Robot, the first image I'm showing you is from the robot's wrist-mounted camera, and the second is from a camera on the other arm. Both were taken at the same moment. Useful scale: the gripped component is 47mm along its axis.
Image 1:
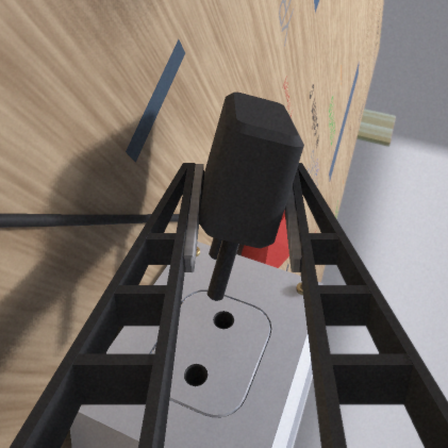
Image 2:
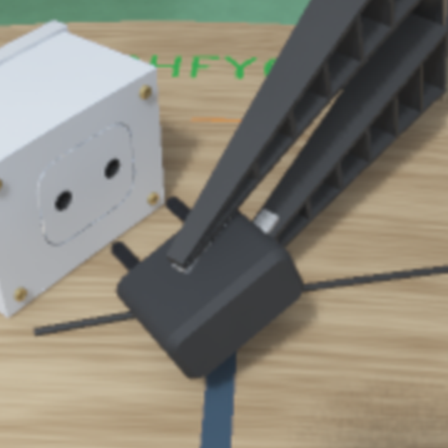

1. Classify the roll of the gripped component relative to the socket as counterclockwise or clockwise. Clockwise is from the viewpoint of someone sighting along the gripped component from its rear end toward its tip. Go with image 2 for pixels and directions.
Counterclockwise
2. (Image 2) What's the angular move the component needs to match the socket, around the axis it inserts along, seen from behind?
21 degrees clockwise
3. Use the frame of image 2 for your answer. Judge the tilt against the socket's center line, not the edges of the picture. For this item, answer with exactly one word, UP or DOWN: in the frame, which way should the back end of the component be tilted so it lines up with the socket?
UP
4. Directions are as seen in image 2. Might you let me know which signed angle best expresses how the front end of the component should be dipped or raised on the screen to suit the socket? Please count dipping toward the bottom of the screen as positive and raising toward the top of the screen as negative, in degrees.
+9°
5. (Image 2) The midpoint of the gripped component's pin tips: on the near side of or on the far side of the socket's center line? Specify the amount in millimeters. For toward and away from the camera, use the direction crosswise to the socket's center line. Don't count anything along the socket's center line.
Near side, 1.0 mm
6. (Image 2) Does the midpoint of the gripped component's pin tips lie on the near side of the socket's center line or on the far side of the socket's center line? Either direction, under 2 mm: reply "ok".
ok
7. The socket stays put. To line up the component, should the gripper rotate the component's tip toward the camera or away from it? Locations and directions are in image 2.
Rotate the tip 16° toward the camera.
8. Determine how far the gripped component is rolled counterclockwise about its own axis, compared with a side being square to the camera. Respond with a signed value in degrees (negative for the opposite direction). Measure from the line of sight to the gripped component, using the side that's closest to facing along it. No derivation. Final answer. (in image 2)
-8
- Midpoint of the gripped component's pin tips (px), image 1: (215, 275)
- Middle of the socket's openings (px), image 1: (210, 345)
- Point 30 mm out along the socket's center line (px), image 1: (214, 265)
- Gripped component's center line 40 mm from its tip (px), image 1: (255, 138)
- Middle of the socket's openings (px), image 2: (88, 184)
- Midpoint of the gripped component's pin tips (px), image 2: (144, 224)
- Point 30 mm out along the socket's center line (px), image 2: (166, 227)
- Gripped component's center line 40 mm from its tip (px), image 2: (224, 302)
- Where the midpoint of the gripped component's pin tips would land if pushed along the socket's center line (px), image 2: (82, 190)
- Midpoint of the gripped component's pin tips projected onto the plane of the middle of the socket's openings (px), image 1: (212, 338)
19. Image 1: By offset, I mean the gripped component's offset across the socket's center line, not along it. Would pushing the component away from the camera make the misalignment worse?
Yes
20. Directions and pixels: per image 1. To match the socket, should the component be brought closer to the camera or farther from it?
Closer
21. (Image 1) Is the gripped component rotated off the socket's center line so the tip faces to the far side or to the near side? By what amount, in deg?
Near side, 14°
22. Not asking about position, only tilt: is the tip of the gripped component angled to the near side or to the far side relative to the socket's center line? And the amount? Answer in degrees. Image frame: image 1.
Near side, 14°
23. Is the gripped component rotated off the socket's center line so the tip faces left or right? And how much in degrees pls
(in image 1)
Left, 12°
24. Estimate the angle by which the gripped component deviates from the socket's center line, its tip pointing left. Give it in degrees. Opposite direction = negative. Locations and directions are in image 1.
12
